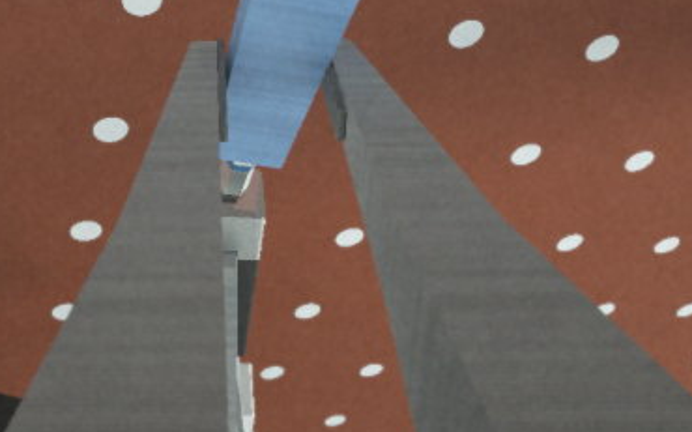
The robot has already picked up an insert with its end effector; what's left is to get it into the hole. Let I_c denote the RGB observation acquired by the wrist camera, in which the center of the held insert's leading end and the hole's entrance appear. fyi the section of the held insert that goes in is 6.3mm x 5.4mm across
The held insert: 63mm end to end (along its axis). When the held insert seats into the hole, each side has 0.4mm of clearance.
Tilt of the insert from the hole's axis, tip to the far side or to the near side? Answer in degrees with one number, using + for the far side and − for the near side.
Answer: 8

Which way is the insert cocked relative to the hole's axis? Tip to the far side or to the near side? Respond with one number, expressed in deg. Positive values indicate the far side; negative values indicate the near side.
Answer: 8

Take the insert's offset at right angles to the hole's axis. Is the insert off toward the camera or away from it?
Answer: toward

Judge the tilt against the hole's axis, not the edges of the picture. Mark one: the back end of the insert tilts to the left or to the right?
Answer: right
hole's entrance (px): x=226, y=191
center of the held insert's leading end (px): x=231, y=183
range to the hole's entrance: 16.1 cm
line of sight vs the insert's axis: 40 degrees
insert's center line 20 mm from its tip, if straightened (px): x=241, y=99
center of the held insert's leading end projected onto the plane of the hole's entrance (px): x=226, y=228
